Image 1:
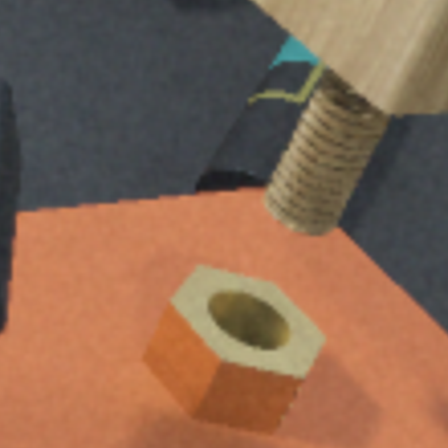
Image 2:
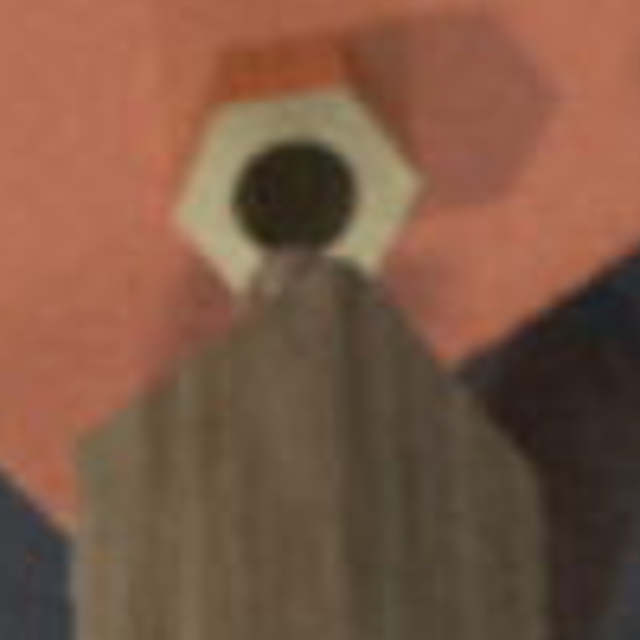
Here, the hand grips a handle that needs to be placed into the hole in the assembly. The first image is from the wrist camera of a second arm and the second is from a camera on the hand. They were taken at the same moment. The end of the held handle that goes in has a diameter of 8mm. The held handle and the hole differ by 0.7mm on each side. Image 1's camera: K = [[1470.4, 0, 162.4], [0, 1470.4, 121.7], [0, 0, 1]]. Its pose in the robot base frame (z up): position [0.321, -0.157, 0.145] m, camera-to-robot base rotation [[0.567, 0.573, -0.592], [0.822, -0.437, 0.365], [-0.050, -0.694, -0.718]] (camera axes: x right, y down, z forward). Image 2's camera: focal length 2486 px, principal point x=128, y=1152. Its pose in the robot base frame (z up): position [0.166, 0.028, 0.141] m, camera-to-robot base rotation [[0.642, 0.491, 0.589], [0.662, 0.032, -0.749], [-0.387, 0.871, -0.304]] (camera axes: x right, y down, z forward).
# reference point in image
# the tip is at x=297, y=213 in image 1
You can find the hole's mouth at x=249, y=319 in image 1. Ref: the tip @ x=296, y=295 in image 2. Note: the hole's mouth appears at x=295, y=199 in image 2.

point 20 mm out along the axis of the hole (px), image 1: x=327, y=165
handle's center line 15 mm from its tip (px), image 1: x=359, y=90
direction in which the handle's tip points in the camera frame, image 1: [-0.36, 0.82, 0.45]
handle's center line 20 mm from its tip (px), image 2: x=305, y=467
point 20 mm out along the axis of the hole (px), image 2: x=304, y=355
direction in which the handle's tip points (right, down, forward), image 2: [0.01, -0.77, 0.63]
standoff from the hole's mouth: 13 mm
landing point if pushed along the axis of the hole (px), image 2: x=290, y=192
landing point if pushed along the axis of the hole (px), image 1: x=245, y=315
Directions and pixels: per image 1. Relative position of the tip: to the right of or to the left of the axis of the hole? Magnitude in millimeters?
left, 1 mm
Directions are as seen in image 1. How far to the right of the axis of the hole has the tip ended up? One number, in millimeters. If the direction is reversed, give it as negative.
-1
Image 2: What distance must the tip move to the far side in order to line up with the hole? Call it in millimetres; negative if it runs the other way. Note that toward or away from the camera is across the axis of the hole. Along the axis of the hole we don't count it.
1
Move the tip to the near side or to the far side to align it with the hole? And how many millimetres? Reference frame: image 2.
far side, 1 mm
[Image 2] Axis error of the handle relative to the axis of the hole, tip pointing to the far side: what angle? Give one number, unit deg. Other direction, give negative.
0
